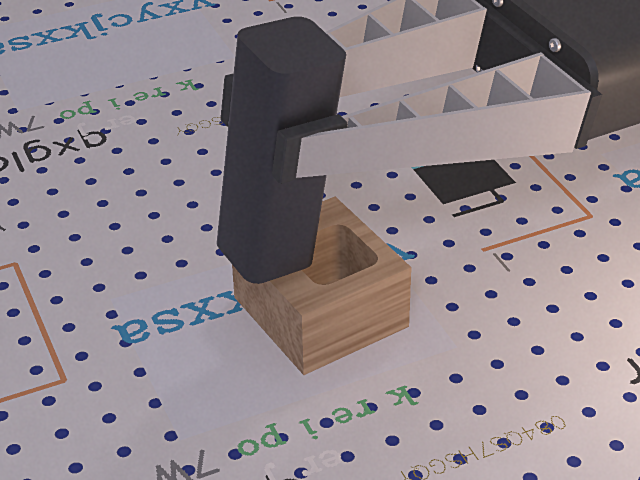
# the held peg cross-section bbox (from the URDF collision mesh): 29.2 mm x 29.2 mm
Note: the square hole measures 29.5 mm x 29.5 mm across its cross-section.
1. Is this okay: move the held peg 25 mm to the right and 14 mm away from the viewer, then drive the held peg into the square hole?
No. Tilt the held peg's top 8° to the left, pivoting on its tip. Then make that move, and slide it straight in.

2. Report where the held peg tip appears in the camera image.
(264, 251)

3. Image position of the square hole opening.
(331, 253)

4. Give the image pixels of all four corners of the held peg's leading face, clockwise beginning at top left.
(211, 239), (277, 218), (318, 264), (250, 287)

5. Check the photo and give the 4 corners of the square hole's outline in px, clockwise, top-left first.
(279, 247), (341, 221), (383, 260), (319, 288)

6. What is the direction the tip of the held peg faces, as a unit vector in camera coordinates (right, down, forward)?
[-0.13, 0.76, 0.64]

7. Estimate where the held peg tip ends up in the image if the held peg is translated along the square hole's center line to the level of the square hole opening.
(265, 280)

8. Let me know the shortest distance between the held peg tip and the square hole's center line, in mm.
29
